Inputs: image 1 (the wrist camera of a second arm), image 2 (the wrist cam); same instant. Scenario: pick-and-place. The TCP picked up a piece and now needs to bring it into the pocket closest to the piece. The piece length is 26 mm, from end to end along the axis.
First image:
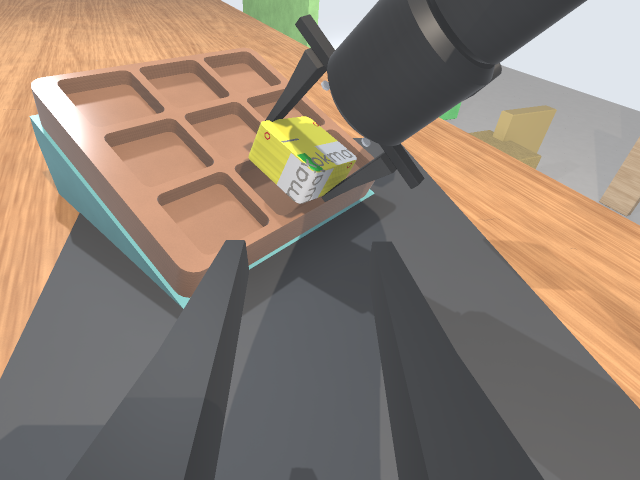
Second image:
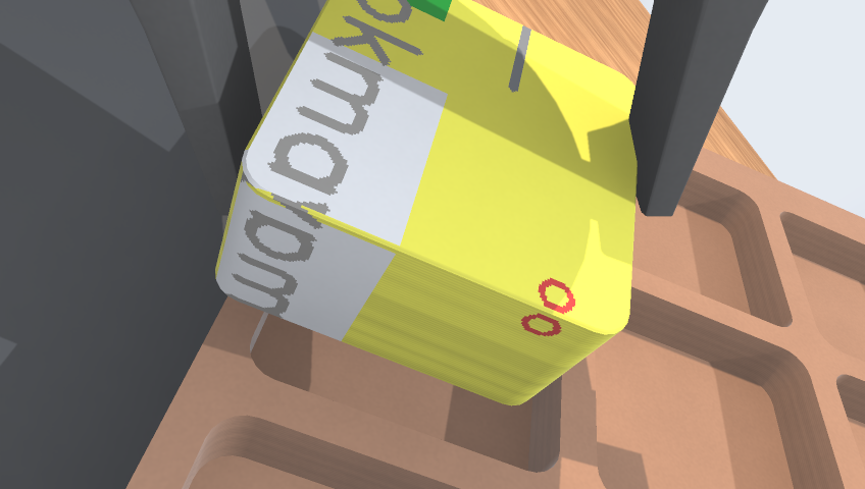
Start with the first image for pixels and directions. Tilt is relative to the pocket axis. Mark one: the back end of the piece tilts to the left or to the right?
right
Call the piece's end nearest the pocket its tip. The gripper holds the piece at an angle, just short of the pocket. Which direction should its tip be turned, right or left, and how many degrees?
Right, 3.8 degrees
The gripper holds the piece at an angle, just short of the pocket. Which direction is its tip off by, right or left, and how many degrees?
Left, 3.8 degrees
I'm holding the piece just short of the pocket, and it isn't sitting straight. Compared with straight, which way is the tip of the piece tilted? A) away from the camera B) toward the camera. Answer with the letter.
B
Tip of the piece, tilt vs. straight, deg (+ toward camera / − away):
10.4°
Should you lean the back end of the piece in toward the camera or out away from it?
toward
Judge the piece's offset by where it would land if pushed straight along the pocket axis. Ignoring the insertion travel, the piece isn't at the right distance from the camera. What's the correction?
Move it farther from the camera.
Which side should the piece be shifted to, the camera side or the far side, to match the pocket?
The far side, 5.8 mm.
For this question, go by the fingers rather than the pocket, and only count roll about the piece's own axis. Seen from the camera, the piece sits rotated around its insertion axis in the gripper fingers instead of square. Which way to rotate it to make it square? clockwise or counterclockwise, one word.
counterclockwise
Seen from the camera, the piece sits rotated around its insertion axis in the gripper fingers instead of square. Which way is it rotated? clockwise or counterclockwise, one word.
clockwise
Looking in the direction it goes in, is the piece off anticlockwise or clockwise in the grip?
clockwise
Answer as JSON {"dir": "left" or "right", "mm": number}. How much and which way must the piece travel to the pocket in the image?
{"dir": "left", "mm": 6.9}
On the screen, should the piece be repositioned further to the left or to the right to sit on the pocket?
It should be repositioned further to the left.
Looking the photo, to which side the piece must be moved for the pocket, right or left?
Left
